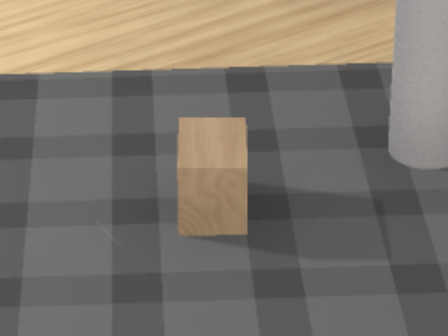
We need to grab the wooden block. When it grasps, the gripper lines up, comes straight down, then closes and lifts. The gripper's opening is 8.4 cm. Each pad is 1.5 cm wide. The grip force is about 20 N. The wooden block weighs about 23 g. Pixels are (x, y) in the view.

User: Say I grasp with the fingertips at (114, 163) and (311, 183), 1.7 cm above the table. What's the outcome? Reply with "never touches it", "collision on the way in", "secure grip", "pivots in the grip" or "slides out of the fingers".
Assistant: secure grip
